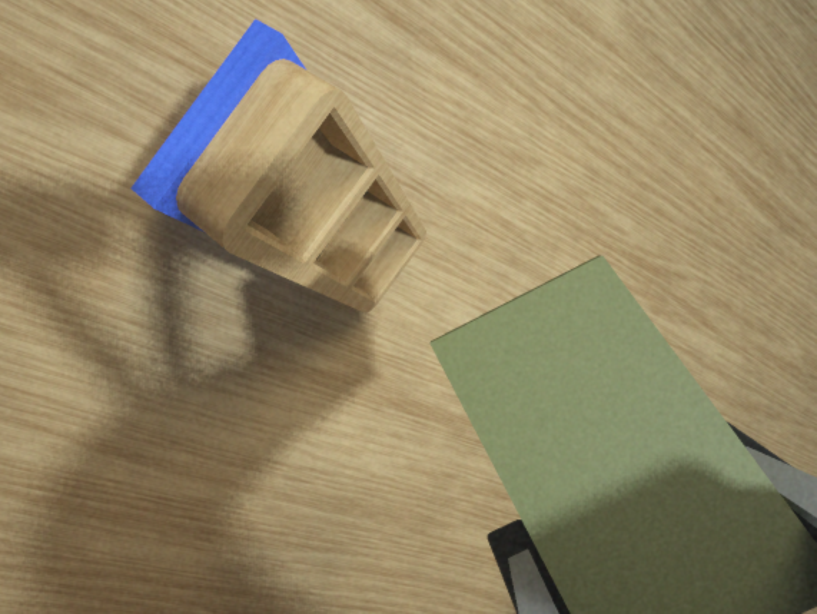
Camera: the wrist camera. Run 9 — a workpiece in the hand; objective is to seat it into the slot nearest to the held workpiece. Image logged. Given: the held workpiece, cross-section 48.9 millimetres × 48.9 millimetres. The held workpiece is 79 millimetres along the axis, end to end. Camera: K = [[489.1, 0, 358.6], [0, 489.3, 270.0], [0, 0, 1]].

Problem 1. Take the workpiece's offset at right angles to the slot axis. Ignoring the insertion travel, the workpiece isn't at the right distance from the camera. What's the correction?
Move it farther from the camera.
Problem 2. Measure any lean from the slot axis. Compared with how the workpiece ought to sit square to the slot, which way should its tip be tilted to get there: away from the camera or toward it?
Toward it
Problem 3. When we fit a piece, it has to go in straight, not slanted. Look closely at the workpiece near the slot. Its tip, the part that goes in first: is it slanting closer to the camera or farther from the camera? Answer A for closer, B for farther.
B
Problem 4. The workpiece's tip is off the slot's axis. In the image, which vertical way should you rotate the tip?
Down
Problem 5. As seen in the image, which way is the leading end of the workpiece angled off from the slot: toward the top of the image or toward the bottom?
top
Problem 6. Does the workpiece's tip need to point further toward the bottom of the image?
Yes
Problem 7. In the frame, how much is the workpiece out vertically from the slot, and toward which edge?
3 mm, toward the top edge
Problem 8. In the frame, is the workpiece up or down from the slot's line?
It's up from the line in the frame.
